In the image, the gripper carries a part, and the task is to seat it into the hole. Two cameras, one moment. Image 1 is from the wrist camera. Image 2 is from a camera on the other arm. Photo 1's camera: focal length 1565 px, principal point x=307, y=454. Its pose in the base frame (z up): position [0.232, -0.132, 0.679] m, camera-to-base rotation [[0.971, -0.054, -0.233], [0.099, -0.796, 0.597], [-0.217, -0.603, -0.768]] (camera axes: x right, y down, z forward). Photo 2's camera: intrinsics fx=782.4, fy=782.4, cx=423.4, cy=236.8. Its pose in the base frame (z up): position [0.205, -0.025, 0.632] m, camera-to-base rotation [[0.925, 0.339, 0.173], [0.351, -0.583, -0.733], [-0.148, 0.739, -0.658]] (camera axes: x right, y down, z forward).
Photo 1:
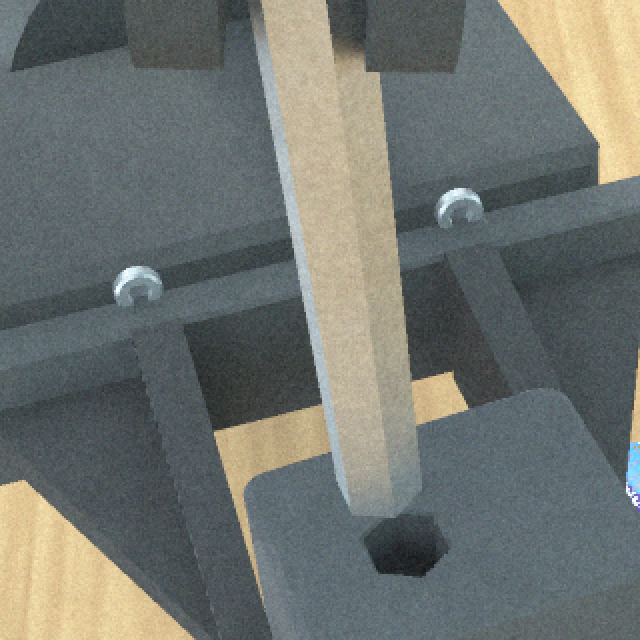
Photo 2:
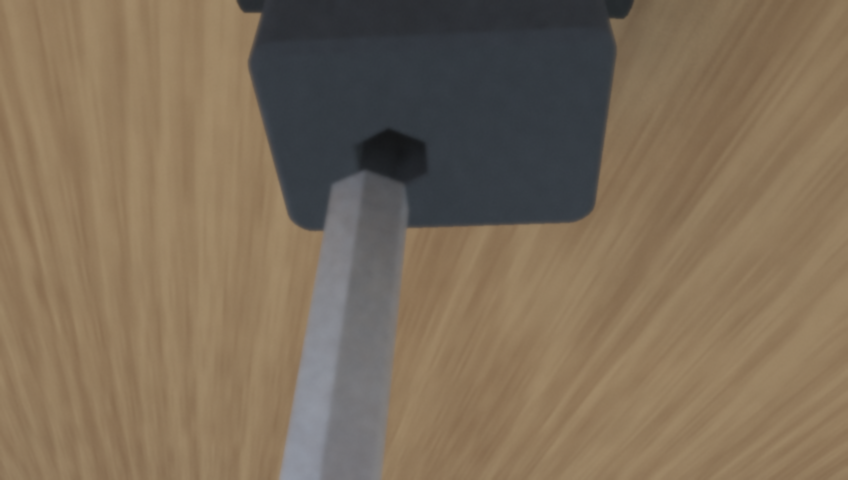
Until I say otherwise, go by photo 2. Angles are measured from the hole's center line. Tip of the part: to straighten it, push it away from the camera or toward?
Away
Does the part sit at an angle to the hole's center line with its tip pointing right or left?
right
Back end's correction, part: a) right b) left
a
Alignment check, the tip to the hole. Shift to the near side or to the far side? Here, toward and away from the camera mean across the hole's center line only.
far side
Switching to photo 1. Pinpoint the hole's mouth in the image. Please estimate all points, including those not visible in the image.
x=406, y=542
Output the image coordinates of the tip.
x=379, y=487
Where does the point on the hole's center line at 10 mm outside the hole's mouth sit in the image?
x=399, y=452
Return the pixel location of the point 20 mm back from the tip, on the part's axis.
x=354, y=309
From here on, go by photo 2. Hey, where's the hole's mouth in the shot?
x=391, y=160
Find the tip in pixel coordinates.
x=371, y=193
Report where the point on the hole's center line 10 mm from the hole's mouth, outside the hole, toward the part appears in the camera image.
x=386, y=253
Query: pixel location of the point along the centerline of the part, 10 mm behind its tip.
x=355, y=308
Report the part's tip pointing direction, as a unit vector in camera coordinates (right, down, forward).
[0.07, -0.81, 0.59]
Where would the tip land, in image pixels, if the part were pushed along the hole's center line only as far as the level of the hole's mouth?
x=375, y=147
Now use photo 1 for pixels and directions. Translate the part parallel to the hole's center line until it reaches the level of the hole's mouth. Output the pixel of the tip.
x=383, y=533
